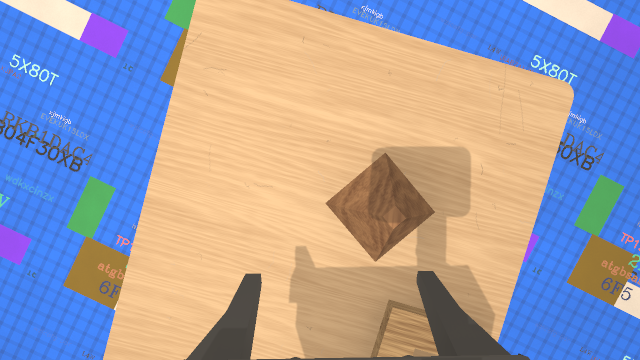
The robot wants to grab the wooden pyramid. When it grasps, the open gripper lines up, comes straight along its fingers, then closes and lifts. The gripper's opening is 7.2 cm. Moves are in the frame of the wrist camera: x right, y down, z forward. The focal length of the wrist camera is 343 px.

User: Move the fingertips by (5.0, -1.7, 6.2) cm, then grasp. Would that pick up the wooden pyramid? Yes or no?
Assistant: No

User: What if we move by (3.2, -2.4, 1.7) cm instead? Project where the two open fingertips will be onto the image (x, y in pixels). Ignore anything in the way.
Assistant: (329, 222) and (469, 220)

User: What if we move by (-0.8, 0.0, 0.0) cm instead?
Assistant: (244, 277) and (400, 275)

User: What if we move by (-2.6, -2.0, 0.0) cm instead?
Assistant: (204, 235) and (360, 233)

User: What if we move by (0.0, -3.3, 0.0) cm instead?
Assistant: (261, 205) and (416, 203)
